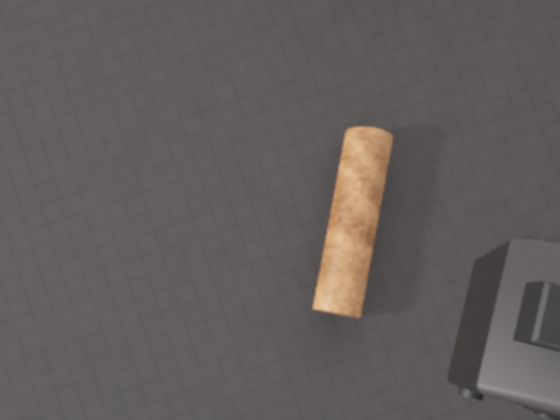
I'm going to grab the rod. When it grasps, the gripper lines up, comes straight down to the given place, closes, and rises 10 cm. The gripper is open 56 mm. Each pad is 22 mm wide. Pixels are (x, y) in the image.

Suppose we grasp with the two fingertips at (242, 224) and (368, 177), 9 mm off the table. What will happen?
A finger hits the rod on the way in.
